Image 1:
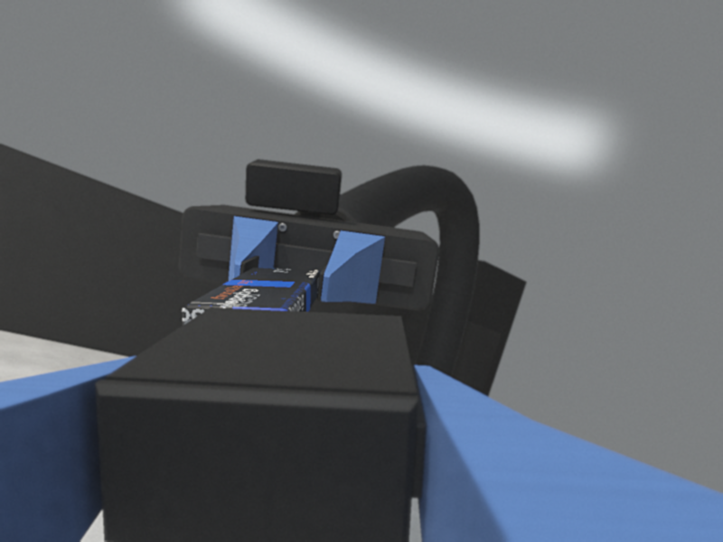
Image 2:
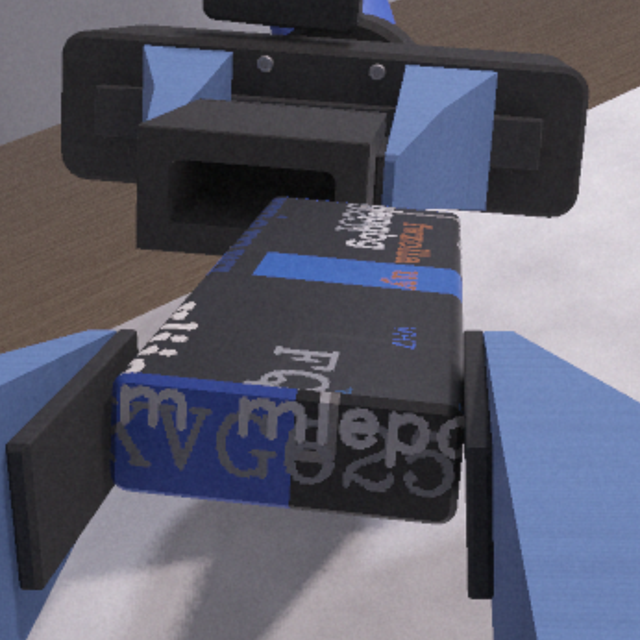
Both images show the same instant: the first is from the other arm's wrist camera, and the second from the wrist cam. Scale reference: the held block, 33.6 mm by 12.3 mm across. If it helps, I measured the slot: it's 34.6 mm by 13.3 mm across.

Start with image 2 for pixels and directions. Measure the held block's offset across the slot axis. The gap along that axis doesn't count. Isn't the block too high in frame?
No
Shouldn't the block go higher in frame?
Yes
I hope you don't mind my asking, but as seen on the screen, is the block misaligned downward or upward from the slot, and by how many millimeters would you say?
Downward, 1 mm
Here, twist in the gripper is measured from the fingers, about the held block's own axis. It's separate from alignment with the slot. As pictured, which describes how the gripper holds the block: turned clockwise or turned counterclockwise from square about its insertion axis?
It's held turned clockwise from square.
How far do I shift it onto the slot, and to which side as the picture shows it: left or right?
26 mm to the left
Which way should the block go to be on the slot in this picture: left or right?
left
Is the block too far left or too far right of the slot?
right
